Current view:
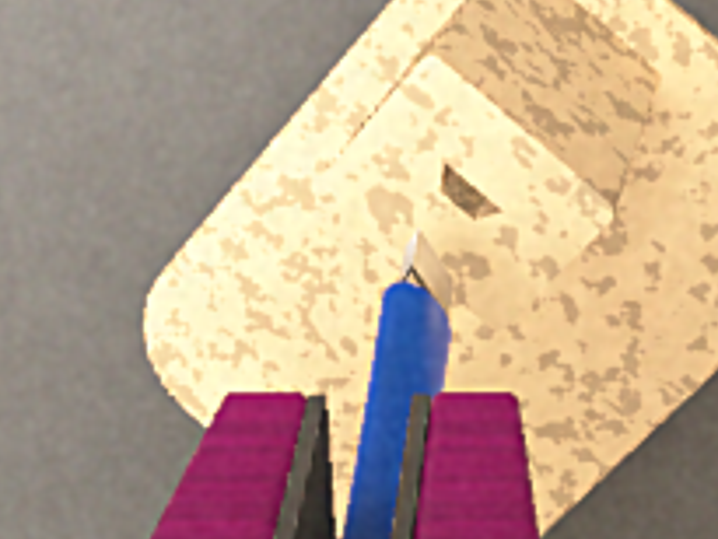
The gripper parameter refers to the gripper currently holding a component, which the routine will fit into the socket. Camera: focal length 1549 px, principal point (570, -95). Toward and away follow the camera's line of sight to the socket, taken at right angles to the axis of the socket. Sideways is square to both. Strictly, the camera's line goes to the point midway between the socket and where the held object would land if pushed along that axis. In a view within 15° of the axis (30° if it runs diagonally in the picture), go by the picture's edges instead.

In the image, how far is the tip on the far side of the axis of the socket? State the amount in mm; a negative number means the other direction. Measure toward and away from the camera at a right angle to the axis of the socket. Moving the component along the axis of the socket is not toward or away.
1.4
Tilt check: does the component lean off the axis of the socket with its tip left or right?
Left
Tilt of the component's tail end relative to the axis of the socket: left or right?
Right
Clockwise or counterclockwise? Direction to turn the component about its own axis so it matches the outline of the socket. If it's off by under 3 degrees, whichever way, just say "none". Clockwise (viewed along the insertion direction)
Counterclockwise
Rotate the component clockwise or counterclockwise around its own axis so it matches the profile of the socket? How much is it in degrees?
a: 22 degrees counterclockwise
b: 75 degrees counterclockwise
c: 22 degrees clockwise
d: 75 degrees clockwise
a
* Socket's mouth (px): (465, 196)
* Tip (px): (426, 258)
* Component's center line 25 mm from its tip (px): (387, 504)
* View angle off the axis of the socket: 30 degrees
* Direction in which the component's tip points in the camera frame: [0.00, -0.34, 0.94]
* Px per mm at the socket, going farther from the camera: 11.6
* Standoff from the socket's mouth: 7.8 mm
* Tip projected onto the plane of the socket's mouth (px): (454, 209)
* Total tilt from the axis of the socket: 12 degrees
